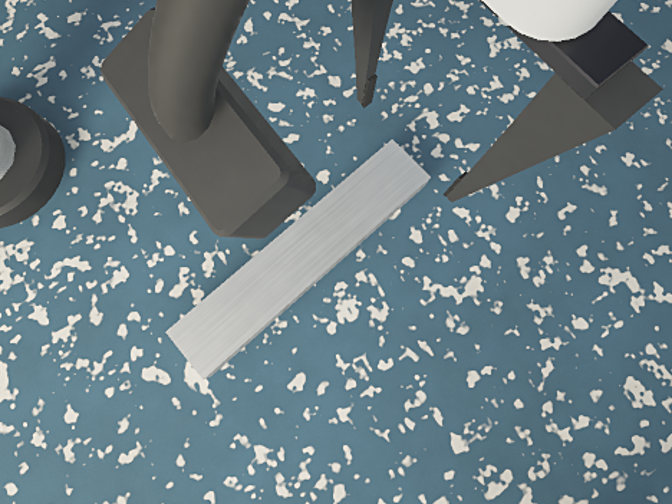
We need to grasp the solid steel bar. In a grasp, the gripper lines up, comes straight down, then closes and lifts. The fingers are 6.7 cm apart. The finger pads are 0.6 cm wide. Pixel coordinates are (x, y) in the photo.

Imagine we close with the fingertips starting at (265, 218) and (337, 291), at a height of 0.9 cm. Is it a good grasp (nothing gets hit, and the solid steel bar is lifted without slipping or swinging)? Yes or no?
Yes
